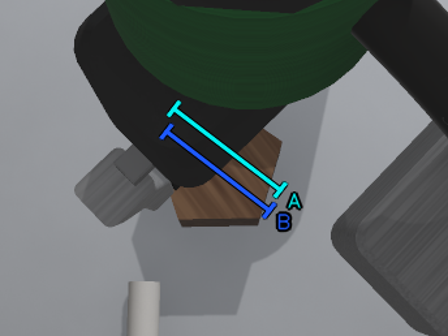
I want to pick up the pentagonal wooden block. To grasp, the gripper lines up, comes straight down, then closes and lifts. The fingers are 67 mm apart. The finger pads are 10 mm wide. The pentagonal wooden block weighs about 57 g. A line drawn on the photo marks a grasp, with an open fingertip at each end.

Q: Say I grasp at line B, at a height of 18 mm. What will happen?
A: It's held firmly, and lifts cleanly.
